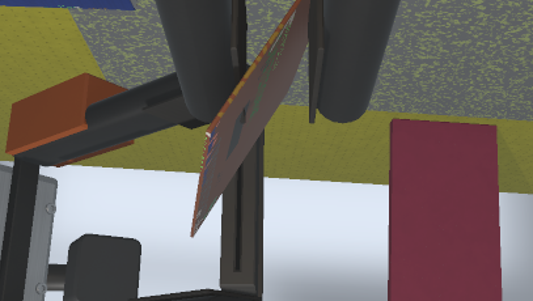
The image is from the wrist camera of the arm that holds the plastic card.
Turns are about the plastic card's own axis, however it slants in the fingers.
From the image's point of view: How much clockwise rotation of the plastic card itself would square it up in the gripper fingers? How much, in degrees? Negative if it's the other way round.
-30
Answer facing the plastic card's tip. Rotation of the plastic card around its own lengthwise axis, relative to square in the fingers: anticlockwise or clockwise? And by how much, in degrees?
30° anticlockwise
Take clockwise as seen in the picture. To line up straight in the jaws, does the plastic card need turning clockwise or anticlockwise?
Anticlockwise
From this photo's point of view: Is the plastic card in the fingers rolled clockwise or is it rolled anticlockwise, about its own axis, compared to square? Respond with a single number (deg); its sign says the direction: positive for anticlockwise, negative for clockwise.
-30
